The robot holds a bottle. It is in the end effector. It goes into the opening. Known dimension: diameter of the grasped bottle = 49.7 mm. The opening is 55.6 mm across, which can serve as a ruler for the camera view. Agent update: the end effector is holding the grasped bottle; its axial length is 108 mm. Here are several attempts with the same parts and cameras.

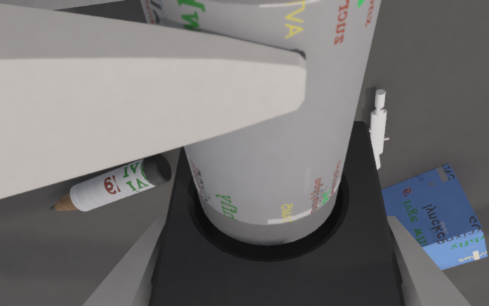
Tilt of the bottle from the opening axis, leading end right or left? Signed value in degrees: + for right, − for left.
0
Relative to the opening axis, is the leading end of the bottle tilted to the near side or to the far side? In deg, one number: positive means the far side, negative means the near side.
0
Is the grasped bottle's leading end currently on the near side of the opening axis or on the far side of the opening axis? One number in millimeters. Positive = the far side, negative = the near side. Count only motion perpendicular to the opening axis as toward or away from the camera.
0
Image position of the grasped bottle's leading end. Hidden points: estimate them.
[268, 189]
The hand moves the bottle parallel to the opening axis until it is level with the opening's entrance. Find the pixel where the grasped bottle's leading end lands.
[268, 189]

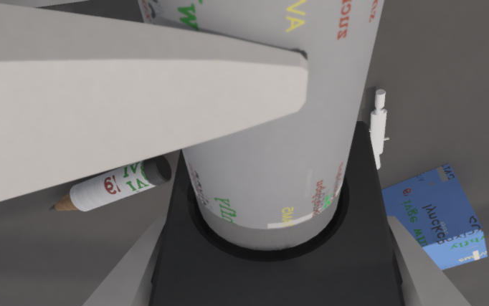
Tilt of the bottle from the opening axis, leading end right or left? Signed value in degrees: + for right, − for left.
0
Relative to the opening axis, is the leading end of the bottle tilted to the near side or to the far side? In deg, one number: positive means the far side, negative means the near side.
-1
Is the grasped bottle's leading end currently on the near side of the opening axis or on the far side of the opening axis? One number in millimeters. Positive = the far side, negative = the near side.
-3
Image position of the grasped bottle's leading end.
[268, 193]
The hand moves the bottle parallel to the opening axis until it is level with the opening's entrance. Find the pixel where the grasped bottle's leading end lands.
[268, 195]

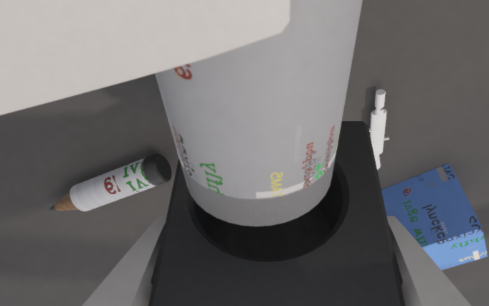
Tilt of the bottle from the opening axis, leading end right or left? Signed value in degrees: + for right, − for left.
0
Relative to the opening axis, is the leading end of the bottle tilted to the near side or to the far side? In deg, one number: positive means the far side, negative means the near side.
-4
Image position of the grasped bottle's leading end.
[259, 172]
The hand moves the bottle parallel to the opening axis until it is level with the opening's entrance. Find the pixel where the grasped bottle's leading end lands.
[260, 189]
